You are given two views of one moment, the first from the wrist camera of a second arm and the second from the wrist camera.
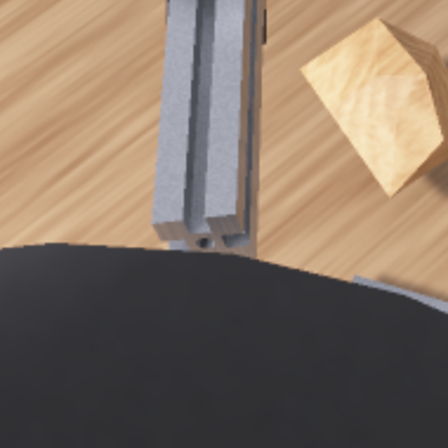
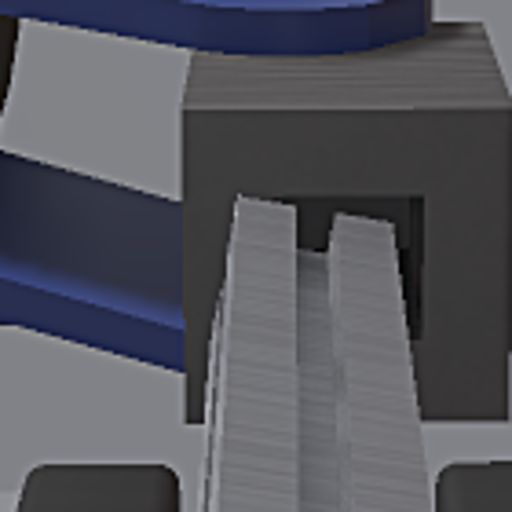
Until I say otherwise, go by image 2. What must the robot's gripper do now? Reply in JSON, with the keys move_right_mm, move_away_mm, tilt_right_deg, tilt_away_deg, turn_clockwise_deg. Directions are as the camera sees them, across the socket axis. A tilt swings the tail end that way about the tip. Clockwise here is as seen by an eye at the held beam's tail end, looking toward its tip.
{"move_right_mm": 3.1, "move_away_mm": 2.8, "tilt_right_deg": 0, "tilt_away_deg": -2, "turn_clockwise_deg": -11}
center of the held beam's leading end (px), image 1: (205, 243)
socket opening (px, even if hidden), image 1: (230, 333)
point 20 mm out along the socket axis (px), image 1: (230, 195)
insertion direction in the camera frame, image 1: [0.06, 0.88, -0.48]
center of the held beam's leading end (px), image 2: (301, 282)
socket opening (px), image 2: (347, 268)
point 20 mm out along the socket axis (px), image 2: (355, 377)
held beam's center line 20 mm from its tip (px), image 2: (303, 412)
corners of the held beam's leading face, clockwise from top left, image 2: (238, 196), (392, 222), (363, 366), (211, 341)
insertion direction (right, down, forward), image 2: [-0.01, -0.21, 0.98]
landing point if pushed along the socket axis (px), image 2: (300, 231)
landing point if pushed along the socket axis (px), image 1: (204, 320)
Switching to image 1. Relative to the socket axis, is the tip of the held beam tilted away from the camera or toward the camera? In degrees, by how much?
0°
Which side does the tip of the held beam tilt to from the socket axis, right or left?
left
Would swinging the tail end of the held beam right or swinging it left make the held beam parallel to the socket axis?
left
